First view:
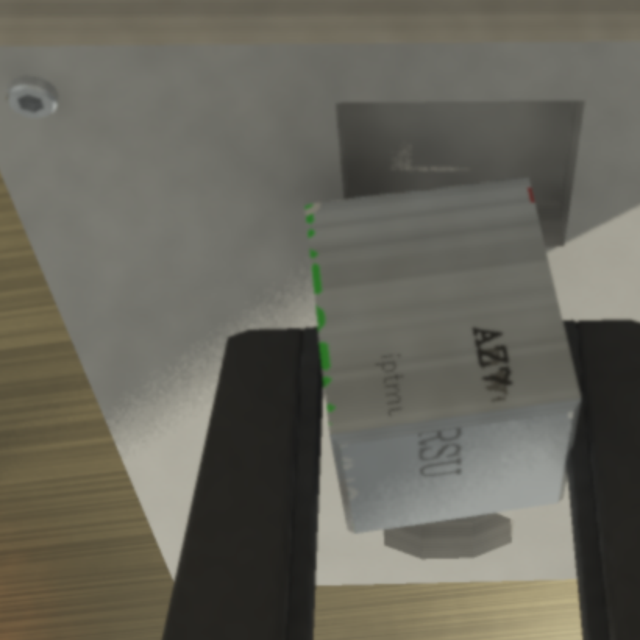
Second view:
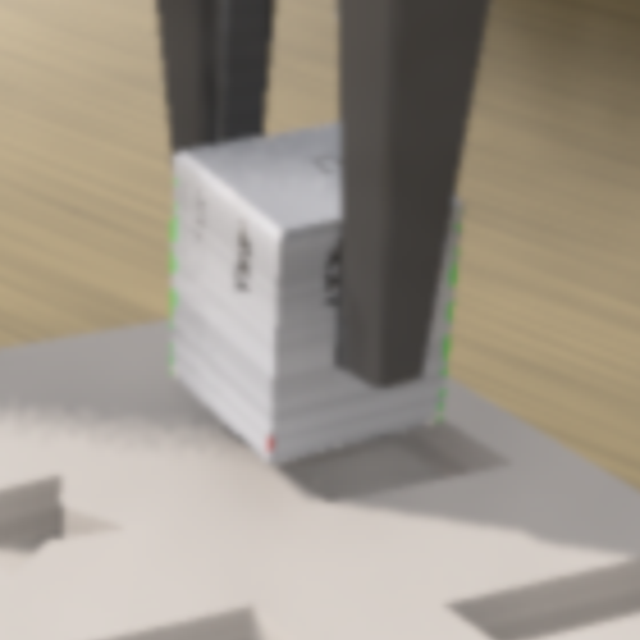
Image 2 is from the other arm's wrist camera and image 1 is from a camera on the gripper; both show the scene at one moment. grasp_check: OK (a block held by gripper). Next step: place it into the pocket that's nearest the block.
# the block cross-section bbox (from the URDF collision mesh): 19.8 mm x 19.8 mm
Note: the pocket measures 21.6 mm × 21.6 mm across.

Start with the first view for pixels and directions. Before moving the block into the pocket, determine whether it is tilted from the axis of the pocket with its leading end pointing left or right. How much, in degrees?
Left, 7 degrees

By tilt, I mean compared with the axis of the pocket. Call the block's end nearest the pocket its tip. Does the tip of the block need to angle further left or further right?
Further right

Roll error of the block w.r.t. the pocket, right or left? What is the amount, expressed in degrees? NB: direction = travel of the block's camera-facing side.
Left, 1 degree

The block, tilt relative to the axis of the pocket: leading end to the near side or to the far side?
Near side

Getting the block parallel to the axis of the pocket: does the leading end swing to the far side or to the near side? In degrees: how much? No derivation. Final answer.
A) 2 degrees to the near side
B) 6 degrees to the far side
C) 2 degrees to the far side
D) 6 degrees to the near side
C

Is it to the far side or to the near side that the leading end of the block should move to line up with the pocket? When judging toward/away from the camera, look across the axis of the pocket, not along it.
Near side

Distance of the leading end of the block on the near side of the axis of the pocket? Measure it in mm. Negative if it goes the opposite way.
-4.9
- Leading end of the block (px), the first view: [419, 248]
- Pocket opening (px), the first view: [458, 180]
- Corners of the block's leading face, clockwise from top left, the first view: [312, 203], [519, 177], [511, 287], [329, 311]
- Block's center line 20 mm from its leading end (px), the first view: [451, 441]
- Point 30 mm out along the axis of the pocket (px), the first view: [469, 476]
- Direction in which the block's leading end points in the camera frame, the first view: [-0.16, -0.81, 0.57]
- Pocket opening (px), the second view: [365, 445]
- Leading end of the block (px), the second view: [305, 402]
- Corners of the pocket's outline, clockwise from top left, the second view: [220, 427], [401, 392], [514, 464], [327, 503]
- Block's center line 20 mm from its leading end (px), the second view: [315, 206]
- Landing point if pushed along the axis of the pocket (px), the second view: [304, 441]
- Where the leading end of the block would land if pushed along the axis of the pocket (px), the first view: [418, 213]

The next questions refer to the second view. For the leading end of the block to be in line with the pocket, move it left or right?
Right
